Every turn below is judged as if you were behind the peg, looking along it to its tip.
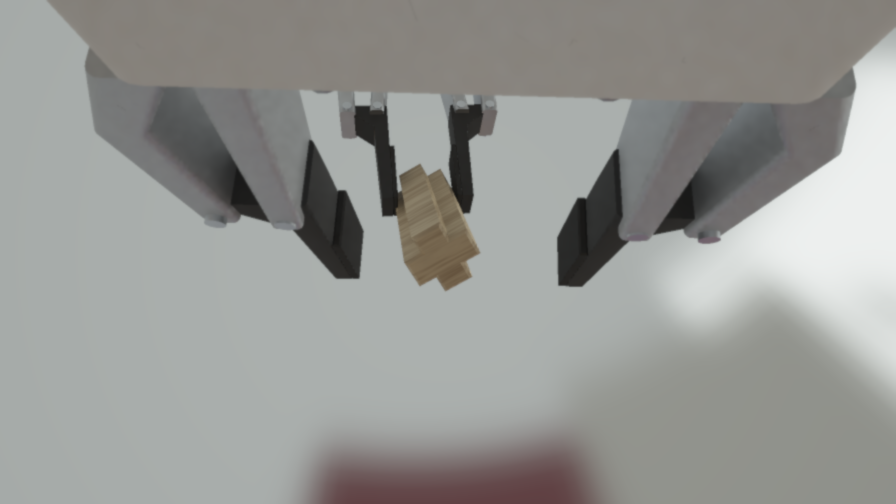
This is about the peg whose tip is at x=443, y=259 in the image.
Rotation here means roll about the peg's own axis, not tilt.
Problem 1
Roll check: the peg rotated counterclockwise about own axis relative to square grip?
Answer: No
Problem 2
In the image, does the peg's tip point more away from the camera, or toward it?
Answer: Toward
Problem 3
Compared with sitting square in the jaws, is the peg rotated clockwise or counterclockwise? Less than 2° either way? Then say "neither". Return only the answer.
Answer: Clockwise
